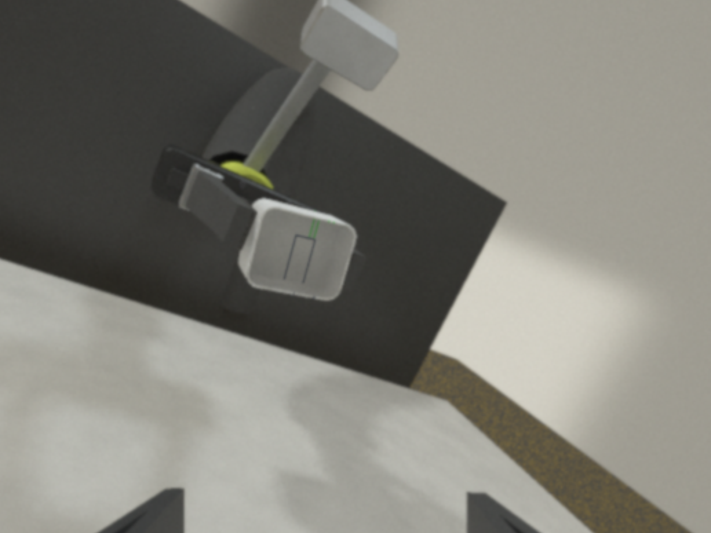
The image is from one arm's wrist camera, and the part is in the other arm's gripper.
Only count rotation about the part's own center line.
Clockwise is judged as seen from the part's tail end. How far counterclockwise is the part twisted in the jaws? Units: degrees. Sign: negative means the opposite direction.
-9
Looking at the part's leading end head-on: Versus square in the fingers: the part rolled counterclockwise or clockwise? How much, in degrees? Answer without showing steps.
Counterclockwise, 9°
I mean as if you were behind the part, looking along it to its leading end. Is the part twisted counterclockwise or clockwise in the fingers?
Clockwise
